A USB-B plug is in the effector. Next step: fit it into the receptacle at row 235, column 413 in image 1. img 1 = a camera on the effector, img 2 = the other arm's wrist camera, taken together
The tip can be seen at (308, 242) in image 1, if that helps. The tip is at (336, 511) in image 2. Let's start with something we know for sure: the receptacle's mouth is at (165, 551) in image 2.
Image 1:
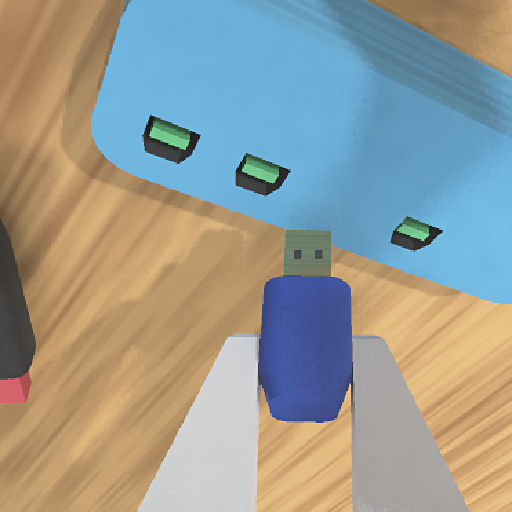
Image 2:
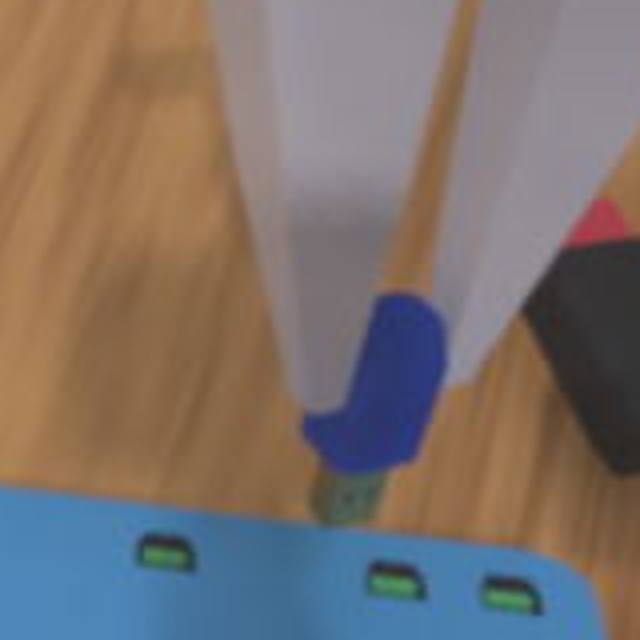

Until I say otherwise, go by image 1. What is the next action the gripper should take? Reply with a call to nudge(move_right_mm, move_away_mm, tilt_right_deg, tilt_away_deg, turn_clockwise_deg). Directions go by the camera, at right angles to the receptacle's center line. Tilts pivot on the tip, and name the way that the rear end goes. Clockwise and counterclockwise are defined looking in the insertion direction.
nudge(19.8, 11.4, 1, -1, 27)
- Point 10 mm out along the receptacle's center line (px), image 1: (418, 275)
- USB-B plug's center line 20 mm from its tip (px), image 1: (306, 337)
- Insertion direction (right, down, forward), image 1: [0.01, -0.84, 0.54]
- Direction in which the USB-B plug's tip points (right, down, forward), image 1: [0.02, -0.85, 0.53]
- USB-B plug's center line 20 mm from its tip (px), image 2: (372, 396)
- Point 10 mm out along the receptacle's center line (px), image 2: (177, 498)
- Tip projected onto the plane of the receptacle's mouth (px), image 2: (320, 562)
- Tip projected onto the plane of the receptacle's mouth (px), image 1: (308, 202)
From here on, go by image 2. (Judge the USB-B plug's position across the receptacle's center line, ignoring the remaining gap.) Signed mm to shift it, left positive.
22.1 mm
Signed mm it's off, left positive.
-22.1 mm
